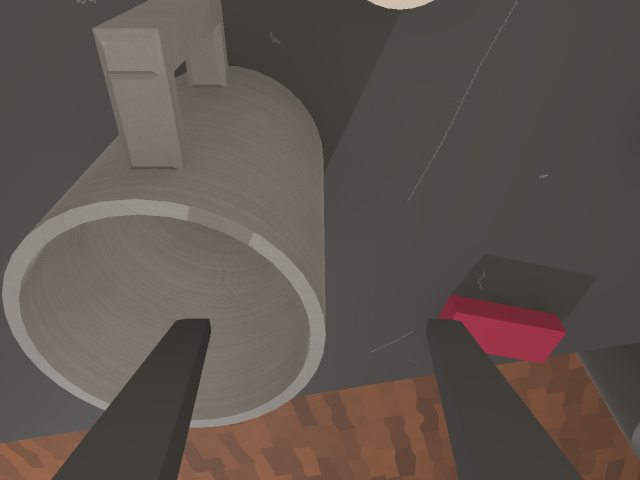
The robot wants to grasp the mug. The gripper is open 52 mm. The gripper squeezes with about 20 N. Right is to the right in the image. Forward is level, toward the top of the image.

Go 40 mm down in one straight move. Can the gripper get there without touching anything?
Yes
